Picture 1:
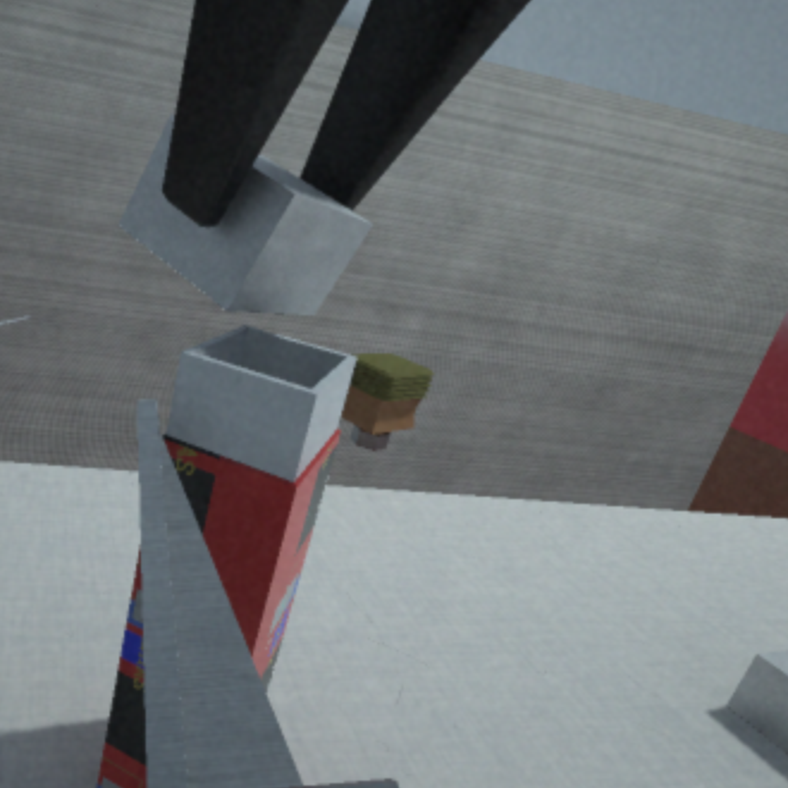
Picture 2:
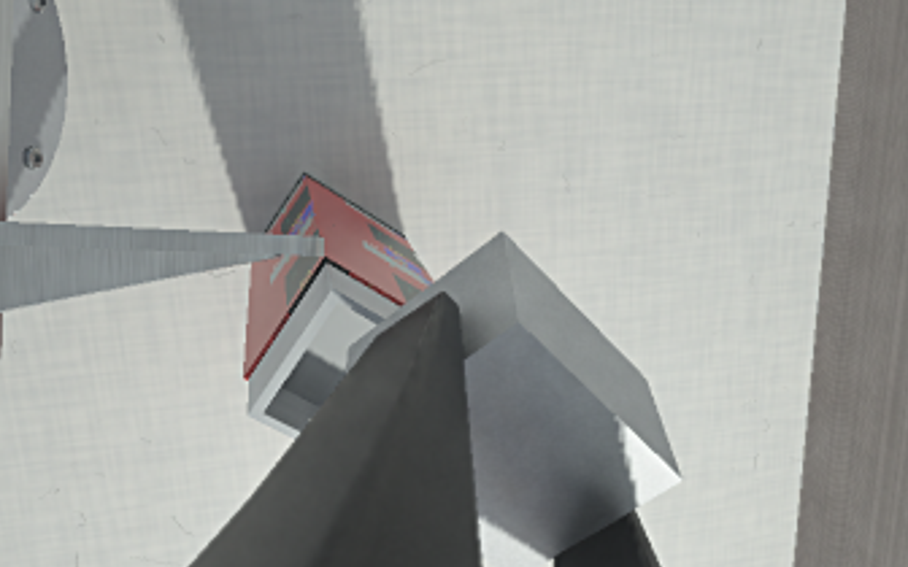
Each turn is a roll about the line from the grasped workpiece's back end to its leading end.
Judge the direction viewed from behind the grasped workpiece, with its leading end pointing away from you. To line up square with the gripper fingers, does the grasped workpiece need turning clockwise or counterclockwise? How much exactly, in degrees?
Clockwise, 2.4°
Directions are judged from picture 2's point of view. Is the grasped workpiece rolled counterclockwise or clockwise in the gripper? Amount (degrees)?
Counterclockwise, 2.4°
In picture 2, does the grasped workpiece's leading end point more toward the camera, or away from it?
Away
